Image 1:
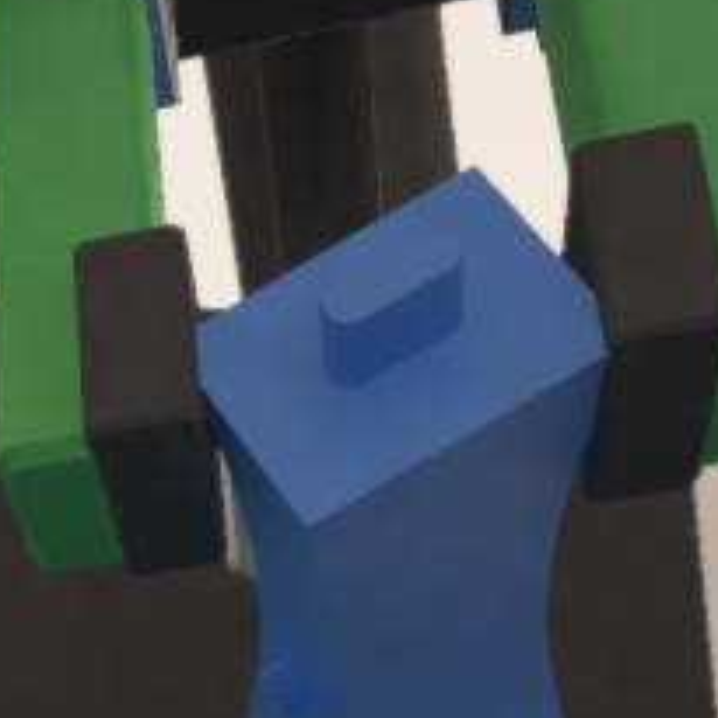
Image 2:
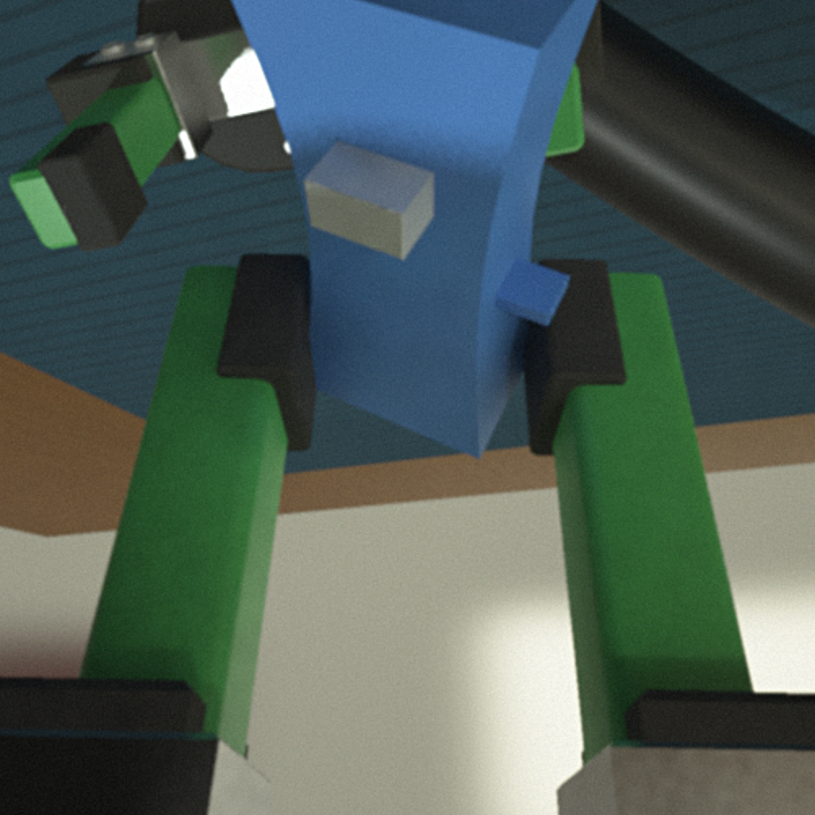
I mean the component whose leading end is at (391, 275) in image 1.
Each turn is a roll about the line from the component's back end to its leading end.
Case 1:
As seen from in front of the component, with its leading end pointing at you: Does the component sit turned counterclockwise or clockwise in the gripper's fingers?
Counterclockwise
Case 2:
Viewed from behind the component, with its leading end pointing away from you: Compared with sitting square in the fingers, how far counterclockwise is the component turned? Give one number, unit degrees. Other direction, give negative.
-25
